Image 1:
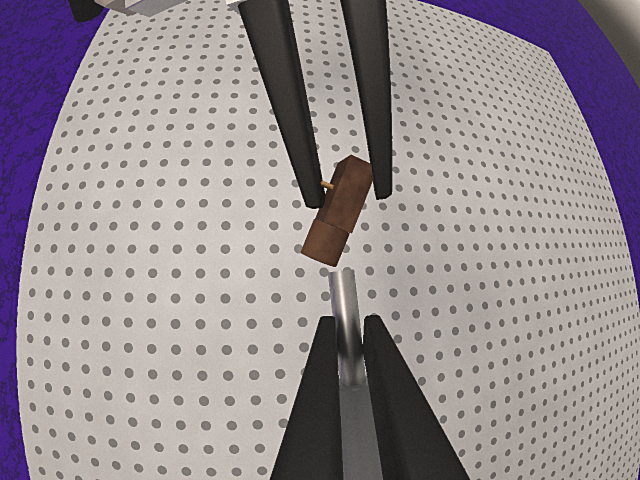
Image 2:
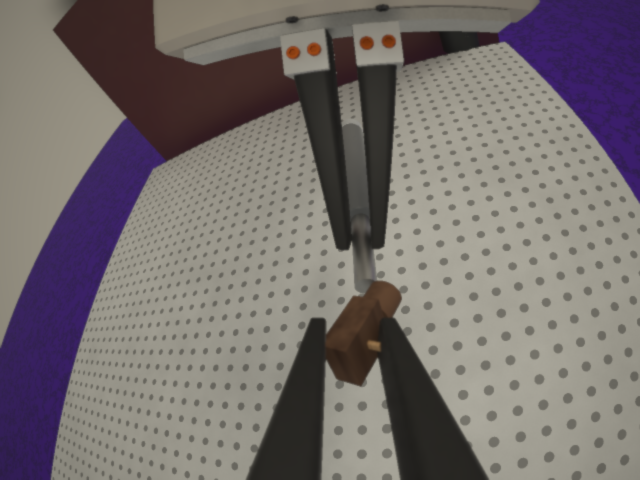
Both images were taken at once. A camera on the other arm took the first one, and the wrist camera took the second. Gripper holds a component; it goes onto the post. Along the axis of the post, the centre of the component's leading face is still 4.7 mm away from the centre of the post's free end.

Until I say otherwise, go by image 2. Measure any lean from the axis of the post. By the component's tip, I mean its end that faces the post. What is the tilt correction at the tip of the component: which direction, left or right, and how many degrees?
Left, 28°

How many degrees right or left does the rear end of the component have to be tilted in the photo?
28° right.

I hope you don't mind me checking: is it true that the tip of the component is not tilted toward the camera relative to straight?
Yes
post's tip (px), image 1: (340, 271)
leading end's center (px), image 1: (318, 259)
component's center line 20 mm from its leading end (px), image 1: (340, 205)
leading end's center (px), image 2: (385, 293)
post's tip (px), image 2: (366, 286)
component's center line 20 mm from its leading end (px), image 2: (362, 331)
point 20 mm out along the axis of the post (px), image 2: (369, 330)
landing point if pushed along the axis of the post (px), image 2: (384, 283)
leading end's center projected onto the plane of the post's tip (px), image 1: (319, 273)

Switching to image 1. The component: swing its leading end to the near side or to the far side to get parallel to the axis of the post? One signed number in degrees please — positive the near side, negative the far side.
+7

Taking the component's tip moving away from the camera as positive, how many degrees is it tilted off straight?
7°

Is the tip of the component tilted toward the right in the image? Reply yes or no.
no

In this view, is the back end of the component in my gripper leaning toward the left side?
No
